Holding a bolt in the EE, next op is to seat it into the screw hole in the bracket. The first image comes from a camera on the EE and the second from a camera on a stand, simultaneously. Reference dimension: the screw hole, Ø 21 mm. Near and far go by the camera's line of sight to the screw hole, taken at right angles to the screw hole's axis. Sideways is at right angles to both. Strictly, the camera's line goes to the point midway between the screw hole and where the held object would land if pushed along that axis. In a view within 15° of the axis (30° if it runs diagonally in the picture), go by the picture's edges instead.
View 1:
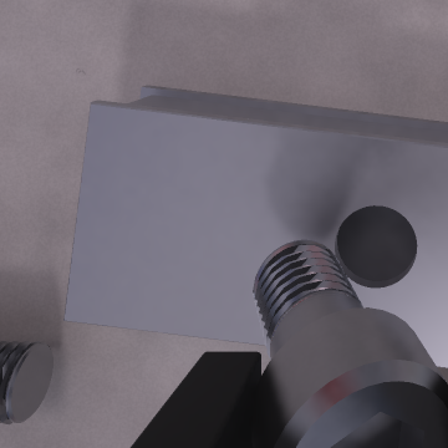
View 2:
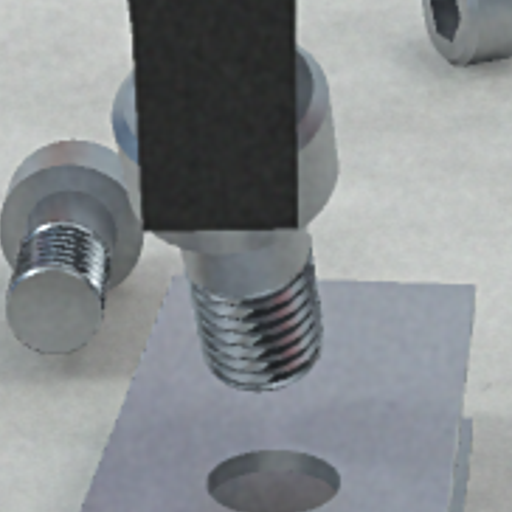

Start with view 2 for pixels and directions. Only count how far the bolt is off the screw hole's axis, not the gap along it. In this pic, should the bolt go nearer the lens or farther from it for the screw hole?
Nearer

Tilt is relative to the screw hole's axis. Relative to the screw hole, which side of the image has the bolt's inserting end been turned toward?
Right

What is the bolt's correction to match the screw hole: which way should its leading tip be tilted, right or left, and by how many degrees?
Left, 6 degrees

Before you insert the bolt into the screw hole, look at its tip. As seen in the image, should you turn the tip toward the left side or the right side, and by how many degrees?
The left side, 6 degrees

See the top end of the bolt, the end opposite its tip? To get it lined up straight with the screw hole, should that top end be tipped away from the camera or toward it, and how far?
Away from the camera, 24 degrees.

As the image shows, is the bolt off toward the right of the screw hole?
No
